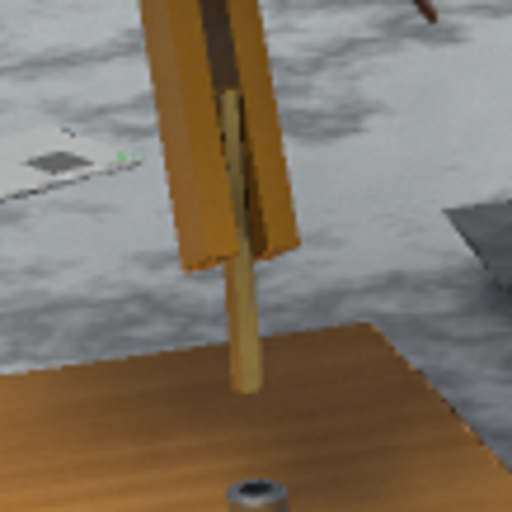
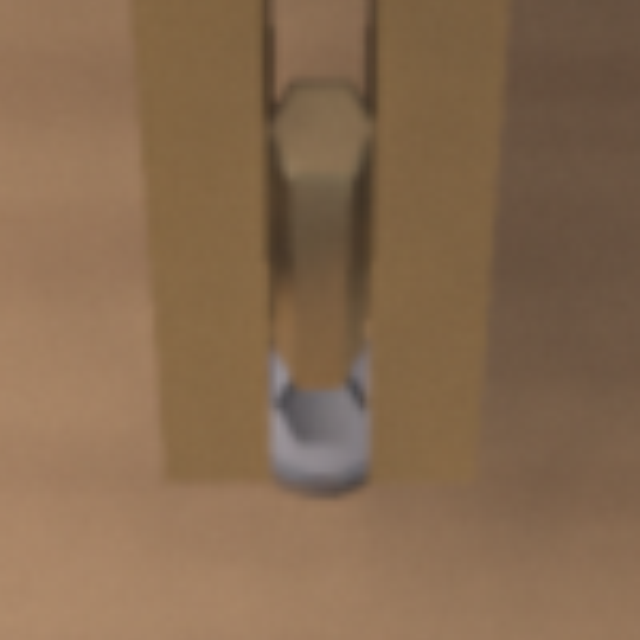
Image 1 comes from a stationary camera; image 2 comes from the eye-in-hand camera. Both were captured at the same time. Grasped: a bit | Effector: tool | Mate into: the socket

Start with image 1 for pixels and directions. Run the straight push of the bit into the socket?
Yes. It's lined up and straight, so guide it straight in.
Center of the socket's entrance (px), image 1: (256, 488)
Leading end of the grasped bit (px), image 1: (247, 389)
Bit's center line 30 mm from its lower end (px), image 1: (226, 104)
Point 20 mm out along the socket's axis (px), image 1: (241, 302)
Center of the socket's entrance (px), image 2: (321, 403)
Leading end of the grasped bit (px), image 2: (319, 351)
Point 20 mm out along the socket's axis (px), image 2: (321, 295)
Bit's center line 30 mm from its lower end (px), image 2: (320, 142)
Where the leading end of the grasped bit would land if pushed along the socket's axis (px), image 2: (319, 405)
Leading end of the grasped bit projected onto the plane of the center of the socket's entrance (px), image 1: (255, 489)
